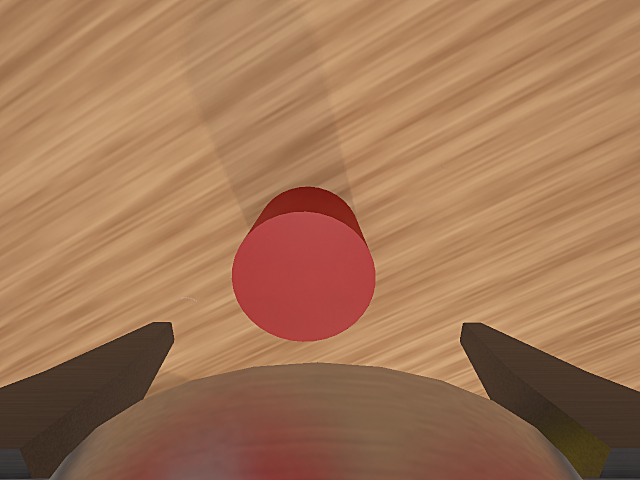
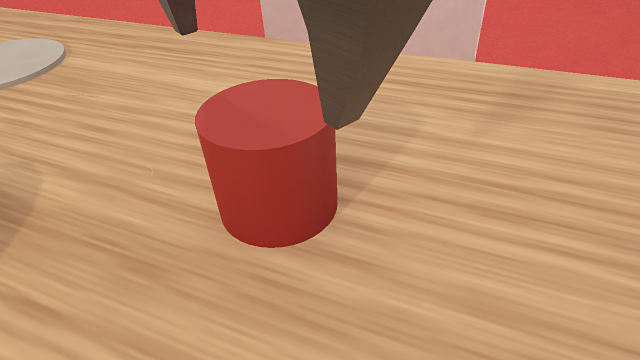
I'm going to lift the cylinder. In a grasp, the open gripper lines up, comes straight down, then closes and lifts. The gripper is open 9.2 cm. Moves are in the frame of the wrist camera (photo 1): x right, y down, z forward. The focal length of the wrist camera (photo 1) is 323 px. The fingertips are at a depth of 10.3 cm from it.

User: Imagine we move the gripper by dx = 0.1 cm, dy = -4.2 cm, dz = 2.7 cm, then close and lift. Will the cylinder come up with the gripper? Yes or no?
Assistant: No

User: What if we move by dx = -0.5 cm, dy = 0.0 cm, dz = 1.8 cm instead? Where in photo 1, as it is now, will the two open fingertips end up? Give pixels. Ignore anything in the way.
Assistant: [183, 317] and [427, 317]

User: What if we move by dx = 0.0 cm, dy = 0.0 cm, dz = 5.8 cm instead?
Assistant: [226, 298] and [410, 298]

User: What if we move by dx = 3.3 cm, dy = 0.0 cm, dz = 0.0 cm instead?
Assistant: [275, 331] and [563, 331]
